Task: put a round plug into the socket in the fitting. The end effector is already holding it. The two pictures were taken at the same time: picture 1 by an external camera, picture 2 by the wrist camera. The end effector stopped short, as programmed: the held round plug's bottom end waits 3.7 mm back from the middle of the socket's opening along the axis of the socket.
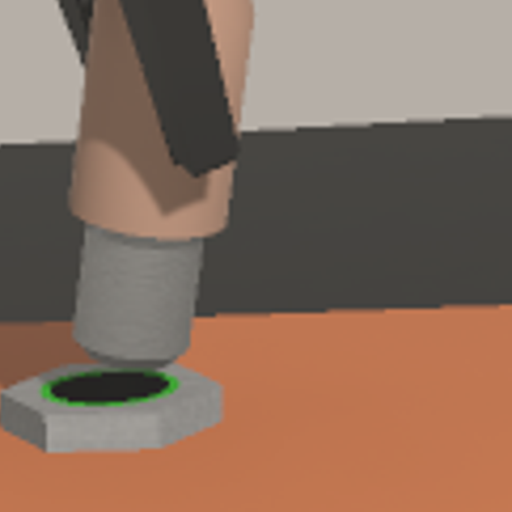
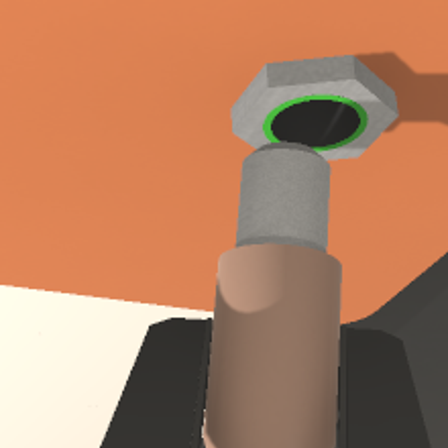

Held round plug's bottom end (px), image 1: [128, 357]
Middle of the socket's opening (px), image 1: [109, 387]
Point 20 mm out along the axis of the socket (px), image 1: [98, 179]
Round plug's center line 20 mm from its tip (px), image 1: [155, 150]
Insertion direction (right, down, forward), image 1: [0.08, 0.95, 0.30]
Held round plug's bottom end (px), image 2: [287, 154]
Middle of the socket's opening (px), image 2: [315, 124]
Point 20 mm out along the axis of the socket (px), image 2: [330, 271]
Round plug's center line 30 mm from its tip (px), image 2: [271, 404]
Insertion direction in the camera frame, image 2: [-0.08, -0.80, 0.59]
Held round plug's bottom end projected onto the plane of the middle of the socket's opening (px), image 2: [284, 128]
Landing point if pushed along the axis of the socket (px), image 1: [130, 395]

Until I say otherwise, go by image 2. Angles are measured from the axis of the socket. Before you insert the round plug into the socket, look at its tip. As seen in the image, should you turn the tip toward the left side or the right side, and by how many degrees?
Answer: The left side, 8 degrees

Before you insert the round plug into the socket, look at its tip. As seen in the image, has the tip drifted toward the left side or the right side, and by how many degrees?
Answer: The right side, 8 degrees

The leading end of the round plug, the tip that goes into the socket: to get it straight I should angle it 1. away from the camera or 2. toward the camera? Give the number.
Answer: 1

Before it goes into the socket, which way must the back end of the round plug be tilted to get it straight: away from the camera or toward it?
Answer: The back end must be tilted 7° toward the camera.
